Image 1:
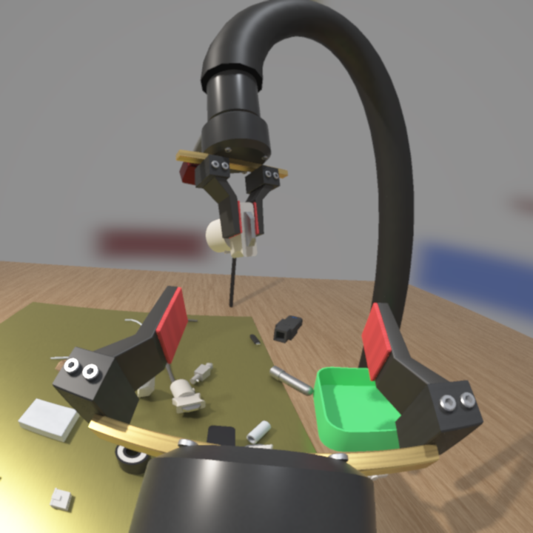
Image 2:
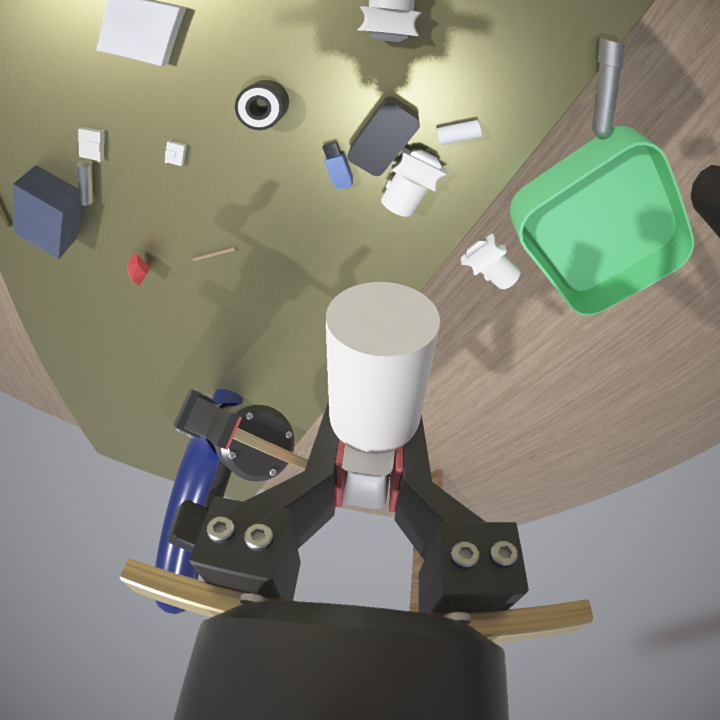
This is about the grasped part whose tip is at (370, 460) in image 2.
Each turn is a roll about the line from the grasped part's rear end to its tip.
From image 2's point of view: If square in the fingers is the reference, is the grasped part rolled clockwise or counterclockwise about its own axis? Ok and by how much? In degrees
Clockwise, 4 degrees
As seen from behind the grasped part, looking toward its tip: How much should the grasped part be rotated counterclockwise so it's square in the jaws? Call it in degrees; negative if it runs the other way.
4
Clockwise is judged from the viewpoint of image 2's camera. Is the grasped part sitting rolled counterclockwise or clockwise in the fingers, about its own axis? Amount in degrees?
Clockwise, 4 degrees
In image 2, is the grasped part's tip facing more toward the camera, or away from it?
Away
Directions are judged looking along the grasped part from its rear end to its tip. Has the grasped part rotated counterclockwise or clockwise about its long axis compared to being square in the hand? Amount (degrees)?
Clockwise, 4 degrees
